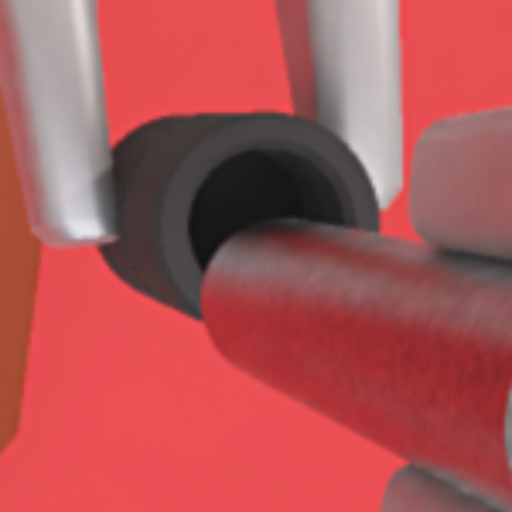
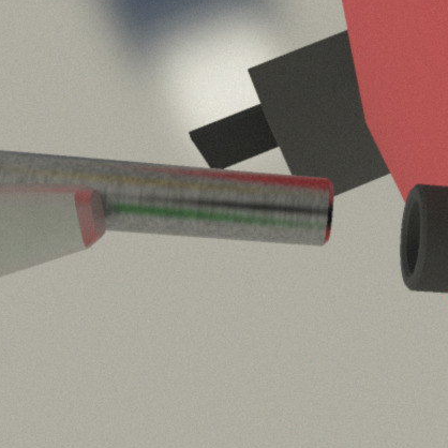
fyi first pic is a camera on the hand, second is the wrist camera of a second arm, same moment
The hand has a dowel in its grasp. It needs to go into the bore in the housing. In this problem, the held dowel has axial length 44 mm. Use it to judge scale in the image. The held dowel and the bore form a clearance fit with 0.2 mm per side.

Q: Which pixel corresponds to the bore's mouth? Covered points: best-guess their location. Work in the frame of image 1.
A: [268, 226]
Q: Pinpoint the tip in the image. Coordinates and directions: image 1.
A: [280, 299]
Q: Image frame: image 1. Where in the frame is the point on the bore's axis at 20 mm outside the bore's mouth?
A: [376, 249]
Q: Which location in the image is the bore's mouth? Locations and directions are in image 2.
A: [410, 236]
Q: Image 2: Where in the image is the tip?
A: [330, 212]
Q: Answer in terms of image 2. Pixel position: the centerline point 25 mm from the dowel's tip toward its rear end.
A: [108, 194]
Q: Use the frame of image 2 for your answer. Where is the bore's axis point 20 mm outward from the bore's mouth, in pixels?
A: [233, 223]
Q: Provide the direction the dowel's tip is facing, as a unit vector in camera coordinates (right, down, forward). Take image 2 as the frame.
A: [0.99, 0.09, 0.12]
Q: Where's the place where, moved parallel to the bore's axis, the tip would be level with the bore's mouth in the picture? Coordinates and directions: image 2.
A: [406, 218]
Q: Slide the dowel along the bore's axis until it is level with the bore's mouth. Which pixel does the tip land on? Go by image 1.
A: [239, 285]
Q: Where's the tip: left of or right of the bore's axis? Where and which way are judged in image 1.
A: Left
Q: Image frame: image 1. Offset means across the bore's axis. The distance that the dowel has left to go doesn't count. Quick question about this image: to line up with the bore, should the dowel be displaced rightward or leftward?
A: It should be displaced rightward.
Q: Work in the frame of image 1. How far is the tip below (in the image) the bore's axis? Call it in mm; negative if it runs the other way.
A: 3.1
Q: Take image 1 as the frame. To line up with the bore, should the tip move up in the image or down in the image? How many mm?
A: Up, 3.1 mm
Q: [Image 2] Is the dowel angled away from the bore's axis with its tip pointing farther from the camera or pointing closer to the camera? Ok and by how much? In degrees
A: 0 deg
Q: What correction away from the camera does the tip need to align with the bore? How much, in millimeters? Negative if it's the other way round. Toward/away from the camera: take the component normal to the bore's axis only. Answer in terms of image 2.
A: -2.8
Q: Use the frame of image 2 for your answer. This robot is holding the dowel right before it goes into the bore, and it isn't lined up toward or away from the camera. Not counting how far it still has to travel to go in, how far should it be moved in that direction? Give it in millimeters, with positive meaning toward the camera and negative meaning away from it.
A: +2.8 mm
